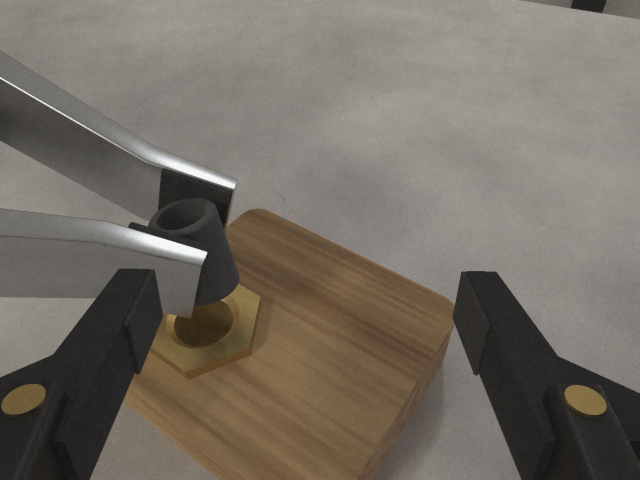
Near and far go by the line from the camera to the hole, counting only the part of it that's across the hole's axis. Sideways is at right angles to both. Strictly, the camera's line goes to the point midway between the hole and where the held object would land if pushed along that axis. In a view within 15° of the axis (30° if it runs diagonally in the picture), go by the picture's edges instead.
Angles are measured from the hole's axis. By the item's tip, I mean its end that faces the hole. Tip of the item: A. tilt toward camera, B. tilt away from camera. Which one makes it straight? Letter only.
B

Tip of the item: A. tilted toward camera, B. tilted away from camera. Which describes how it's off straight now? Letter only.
A

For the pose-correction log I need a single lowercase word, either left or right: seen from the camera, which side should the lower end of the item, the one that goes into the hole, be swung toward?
left

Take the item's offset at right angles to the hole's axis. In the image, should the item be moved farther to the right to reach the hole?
No

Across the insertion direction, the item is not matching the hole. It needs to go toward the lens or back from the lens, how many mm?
Back from the lens, 2.2 mm.
